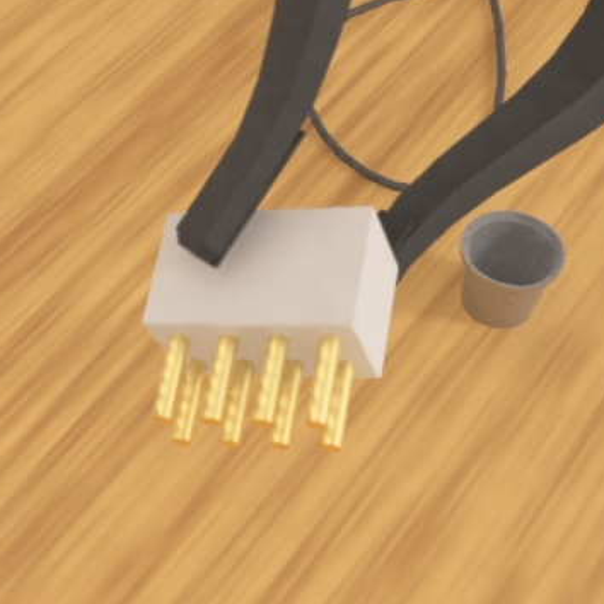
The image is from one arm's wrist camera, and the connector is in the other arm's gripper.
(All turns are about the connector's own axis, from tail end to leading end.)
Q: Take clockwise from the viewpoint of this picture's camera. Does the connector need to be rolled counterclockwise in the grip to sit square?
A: Yes

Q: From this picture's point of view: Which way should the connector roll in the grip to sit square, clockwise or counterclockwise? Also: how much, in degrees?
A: Counterclockwise, 27 degrees

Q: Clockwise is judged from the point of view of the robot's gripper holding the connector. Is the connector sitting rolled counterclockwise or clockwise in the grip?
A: Counterclockwise
